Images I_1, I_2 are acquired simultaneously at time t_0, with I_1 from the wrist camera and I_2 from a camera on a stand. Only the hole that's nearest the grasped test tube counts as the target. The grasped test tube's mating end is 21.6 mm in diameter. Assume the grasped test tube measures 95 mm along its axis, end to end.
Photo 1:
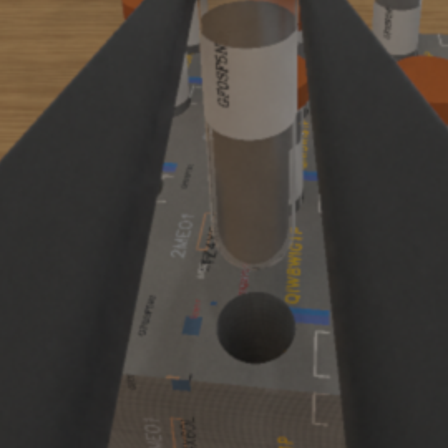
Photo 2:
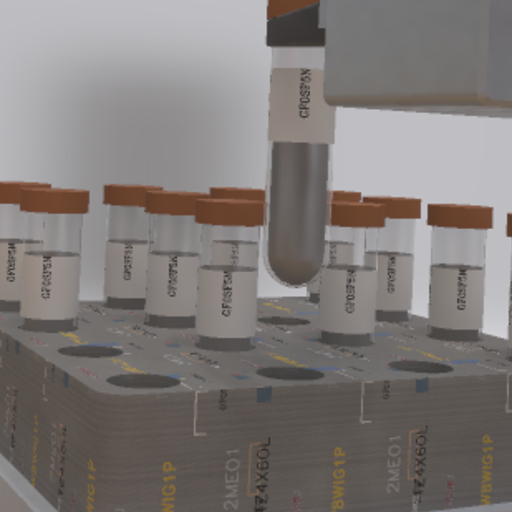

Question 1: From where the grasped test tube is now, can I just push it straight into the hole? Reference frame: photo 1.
Yes. It's lined up and straight, so push it straight in.
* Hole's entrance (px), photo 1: x=256, y=325
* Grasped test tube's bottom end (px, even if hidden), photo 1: x=254, y=254
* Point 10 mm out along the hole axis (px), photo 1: x=255, y=301
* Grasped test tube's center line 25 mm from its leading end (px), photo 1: x=252, y=181
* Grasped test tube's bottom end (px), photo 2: x=294, y=287
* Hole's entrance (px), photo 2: x=290, y=373
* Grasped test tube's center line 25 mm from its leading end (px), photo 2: x=297, y=209
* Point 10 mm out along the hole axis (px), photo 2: x=291, y=342
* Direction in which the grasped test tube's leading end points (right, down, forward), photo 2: [-0.05, 1.00, -0.02]
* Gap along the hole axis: 27.9 mm
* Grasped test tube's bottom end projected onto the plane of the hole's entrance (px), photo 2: x=290, y=373
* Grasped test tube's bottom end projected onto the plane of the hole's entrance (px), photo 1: x=256, y=325
